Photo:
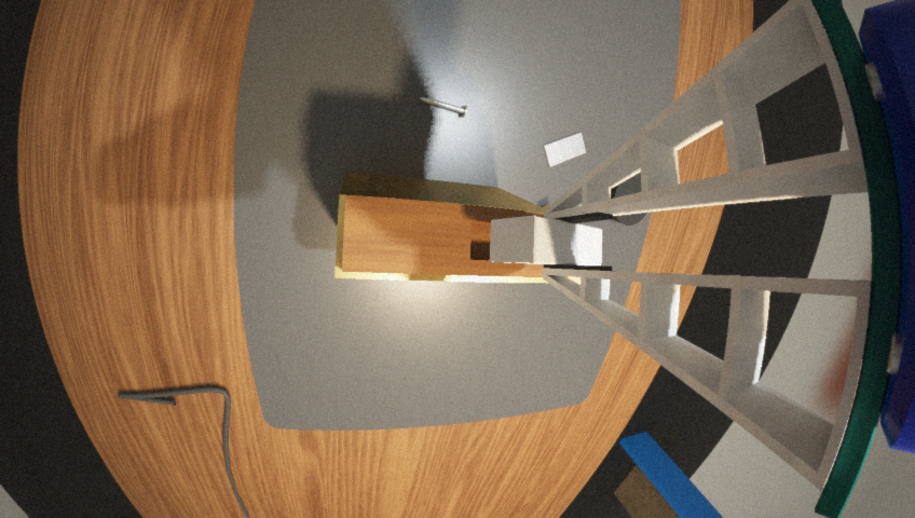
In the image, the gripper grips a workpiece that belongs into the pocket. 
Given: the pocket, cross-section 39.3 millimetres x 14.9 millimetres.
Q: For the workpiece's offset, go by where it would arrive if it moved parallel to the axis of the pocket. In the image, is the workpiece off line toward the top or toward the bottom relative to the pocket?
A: Toward the bottom

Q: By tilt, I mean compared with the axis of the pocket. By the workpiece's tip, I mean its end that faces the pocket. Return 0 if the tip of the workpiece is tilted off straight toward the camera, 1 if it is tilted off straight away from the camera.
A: 0

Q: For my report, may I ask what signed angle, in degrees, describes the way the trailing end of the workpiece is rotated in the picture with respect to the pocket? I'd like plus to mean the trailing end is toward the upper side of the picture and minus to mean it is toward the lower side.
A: -3°

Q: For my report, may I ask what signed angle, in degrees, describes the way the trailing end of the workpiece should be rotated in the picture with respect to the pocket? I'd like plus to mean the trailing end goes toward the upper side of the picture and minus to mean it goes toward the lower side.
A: +3°

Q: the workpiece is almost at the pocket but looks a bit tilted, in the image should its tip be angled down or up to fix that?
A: its tip should be angled down.
